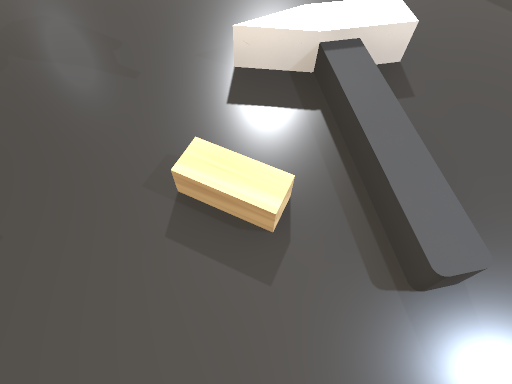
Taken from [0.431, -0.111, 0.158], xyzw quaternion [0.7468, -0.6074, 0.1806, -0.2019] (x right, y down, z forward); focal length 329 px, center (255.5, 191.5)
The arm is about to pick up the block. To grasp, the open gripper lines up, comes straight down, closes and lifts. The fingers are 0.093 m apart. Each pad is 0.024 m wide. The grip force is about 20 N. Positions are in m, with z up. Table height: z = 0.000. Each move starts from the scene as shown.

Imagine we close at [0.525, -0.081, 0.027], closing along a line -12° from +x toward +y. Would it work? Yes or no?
No

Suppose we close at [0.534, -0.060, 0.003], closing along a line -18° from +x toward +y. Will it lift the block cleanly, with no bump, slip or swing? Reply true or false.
true
